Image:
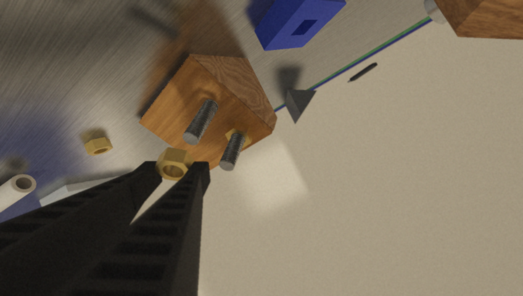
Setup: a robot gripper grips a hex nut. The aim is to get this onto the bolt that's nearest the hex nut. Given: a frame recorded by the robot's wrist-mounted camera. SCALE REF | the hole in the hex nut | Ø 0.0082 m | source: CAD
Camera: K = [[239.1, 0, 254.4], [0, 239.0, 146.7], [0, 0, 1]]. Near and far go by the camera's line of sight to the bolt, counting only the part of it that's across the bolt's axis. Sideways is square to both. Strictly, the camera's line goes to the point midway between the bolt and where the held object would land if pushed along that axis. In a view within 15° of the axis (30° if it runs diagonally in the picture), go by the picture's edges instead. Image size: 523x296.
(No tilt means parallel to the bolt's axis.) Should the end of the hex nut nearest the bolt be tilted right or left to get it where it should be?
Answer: right
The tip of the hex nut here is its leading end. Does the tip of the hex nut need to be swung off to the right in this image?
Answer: Yes.
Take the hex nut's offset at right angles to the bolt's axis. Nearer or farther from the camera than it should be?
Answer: nearer
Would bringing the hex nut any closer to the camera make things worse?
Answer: Yes
